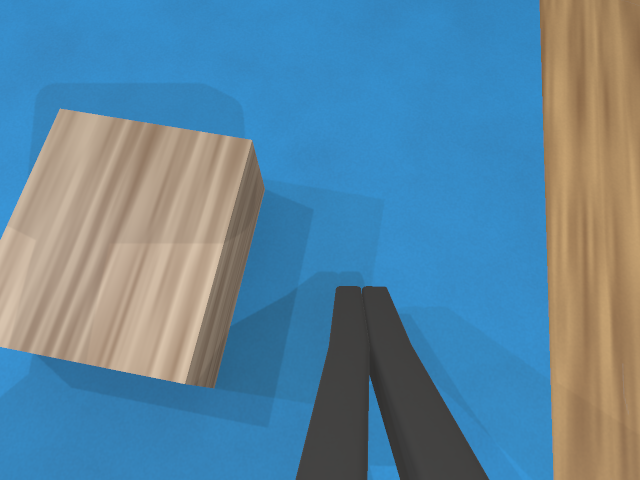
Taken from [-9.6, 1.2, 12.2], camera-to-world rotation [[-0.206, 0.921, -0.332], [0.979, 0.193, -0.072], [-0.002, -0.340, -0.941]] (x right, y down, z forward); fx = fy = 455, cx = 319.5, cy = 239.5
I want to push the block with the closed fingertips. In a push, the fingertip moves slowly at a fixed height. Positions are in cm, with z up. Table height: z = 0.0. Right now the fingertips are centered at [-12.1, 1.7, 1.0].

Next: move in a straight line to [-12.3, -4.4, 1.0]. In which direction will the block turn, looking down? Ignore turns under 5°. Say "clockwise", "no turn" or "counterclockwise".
no turn

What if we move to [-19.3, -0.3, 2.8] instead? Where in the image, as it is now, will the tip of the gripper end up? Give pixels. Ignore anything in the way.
[341, 15]

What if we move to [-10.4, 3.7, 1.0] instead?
[433, 390]
